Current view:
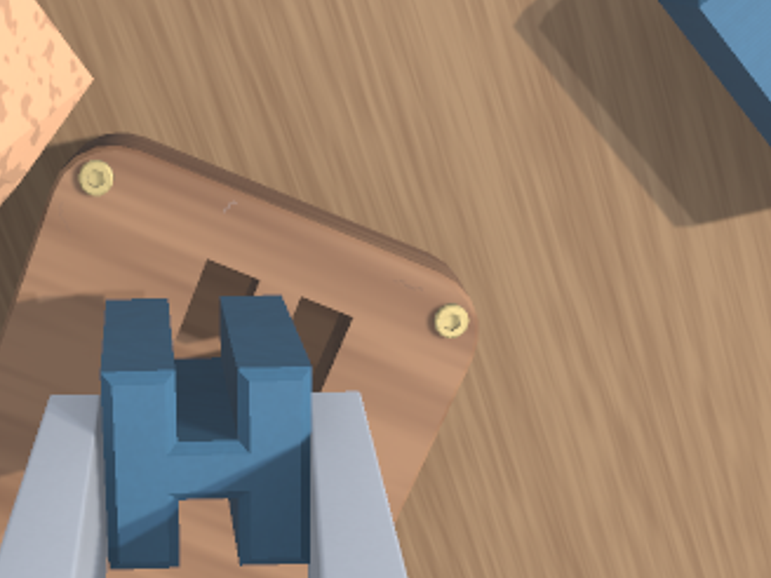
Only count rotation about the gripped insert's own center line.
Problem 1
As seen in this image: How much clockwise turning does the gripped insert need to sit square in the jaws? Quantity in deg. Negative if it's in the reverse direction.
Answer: 0
